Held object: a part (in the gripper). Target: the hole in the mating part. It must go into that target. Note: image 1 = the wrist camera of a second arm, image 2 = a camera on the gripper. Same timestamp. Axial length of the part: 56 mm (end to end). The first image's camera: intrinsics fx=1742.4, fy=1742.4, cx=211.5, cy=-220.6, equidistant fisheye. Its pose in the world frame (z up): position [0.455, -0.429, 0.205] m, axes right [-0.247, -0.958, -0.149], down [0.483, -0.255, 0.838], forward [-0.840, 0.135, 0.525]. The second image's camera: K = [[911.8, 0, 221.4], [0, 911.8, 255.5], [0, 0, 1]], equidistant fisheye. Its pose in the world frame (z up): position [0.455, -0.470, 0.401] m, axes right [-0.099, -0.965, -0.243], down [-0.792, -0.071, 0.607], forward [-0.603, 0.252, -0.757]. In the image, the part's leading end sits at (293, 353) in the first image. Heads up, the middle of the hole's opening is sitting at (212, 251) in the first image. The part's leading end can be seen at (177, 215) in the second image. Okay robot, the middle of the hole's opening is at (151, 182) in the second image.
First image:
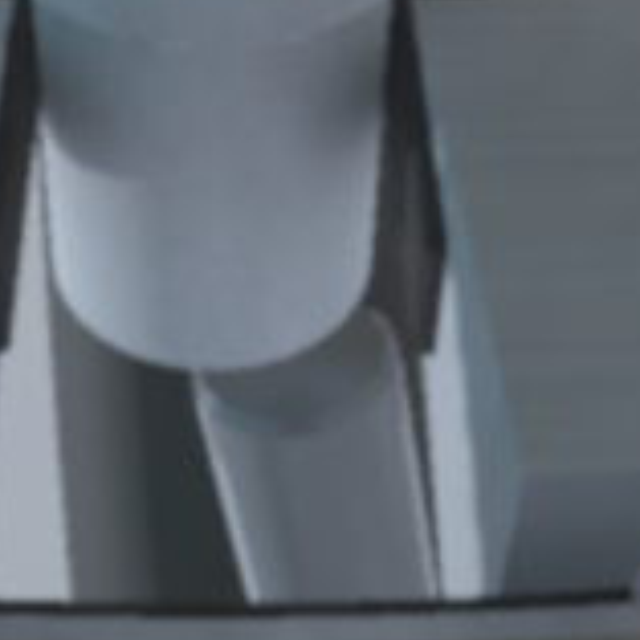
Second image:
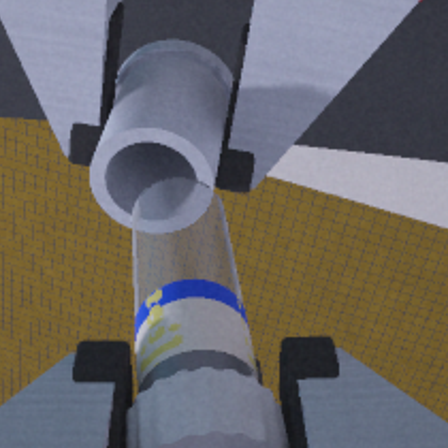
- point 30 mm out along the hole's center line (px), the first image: (212, 523)
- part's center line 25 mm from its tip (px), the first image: (342, 584)
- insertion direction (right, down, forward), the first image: [0.00, -0.87, -0.50]
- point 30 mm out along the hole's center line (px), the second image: (116, 305)
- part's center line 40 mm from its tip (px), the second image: (199, 392)
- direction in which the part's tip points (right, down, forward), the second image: [-0.10, -0.54, 0.83]
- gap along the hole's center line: 8.8 mm
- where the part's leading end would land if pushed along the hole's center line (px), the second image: (185, 183)
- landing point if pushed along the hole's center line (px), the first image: (297, 262)
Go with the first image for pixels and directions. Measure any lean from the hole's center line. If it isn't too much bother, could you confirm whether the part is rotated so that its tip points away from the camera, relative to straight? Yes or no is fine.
Yes
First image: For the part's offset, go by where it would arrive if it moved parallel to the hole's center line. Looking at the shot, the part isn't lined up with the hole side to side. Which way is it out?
Right
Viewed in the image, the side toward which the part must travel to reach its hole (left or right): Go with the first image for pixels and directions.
Left
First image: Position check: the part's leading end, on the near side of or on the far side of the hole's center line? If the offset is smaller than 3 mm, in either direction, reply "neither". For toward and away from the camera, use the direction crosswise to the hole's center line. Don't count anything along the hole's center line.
neither
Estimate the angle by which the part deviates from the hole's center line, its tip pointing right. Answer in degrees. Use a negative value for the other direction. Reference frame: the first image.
-10.3
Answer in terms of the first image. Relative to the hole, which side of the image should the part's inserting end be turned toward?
Right
